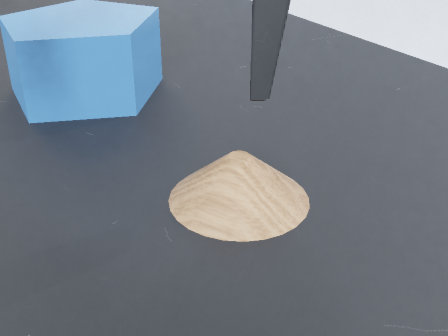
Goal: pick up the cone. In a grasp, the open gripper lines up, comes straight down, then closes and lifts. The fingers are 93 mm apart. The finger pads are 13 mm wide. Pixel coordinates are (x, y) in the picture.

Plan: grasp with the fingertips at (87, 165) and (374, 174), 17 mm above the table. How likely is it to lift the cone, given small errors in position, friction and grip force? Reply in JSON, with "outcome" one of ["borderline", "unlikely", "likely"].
{"outcome": "unlikely"}
